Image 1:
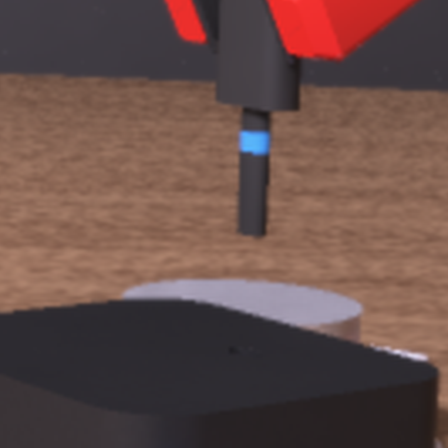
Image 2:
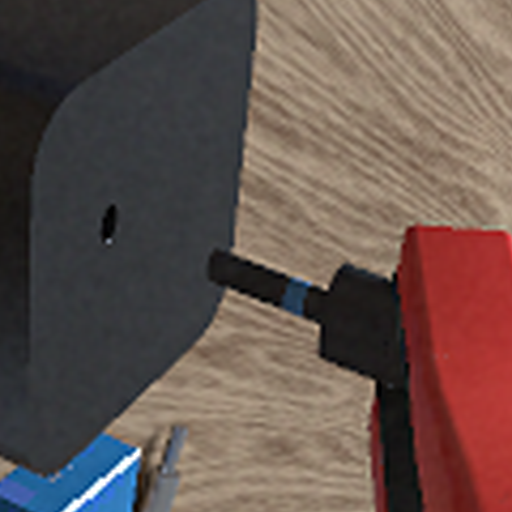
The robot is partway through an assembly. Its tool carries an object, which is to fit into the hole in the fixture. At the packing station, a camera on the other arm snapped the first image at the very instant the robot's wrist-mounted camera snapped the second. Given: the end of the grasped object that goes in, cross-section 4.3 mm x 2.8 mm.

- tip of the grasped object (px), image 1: [251, 234]
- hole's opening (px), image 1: [246, 351]
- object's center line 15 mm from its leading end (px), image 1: [256, 107]
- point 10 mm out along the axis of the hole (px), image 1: [249, 267]
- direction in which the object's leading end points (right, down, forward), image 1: [-0.04, 1.00, 0.01]
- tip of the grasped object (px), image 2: [212, 264]
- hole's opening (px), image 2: [109, 223]
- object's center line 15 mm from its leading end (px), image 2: [331, 310]
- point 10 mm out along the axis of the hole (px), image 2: [182, 252]
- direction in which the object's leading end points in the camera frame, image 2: [-0.82, -0.37, 0.43]
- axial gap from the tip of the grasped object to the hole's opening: 13.9 mm
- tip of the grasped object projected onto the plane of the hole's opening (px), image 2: [109, 223]
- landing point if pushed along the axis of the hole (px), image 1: [246, 351]
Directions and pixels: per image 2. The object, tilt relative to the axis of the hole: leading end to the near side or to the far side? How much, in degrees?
0 degrees
